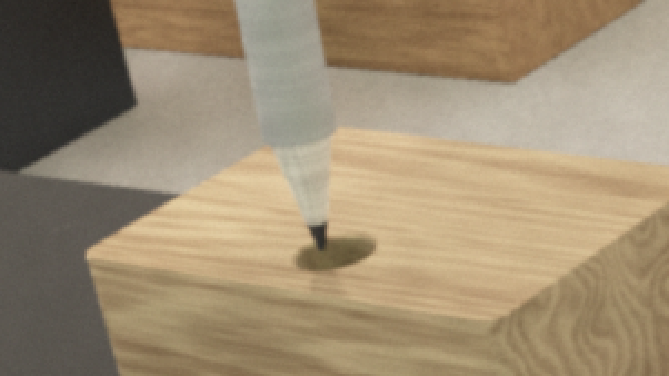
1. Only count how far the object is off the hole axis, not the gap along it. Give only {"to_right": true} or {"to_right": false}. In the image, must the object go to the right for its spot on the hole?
{"to_right": true}
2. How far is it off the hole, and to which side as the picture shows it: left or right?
3 mm to the left
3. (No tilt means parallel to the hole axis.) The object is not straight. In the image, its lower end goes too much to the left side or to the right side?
left
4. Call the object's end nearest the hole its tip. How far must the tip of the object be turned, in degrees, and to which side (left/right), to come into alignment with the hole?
2 degrees, right
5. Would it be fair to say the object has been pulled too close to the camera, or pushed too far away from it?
pushed
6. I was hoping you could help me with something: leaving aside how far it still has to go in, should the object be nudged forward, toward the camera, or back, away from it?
forward
